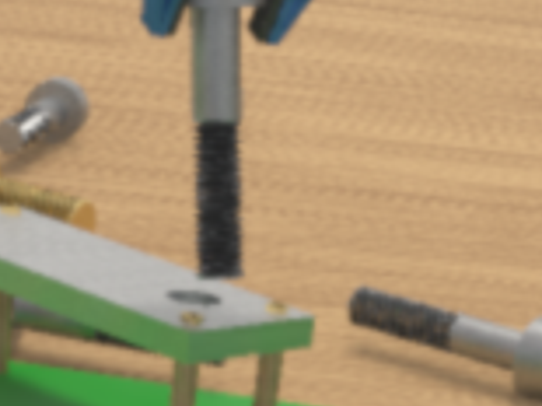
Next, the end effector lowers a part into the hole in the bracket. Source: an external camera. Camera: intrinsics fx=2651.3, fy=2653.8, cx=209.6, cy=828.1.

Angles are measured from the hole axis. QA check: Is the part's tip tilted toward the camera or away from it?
The tip is tilted 6° toward the camera.

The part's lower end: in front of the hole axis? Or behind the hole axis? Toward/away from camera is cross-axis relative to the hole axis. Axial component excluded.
in front

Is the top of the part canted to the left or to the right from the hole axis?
left

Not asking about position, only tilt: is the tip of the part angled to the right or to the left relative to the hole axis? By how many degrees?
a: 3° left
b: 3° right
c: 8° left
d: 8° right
d
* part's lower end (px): [219, 277]
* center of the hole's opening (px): [194, 297]
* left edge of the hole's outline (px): [165, 294]
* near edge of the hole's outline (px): [193, 304]
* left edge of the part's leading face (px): [195, 277]
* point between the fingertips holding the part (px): [210, 33]
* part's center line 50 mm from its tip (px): [215, 7]
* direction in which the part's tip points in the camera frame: [0.02, 0.94, 0.33]
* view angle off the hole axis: 76°
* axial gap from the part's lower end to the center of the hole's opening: 7.1 mm
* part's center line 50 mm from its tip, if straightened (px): [250, 11]
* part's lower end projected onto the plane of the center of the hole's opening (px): [215, 313]
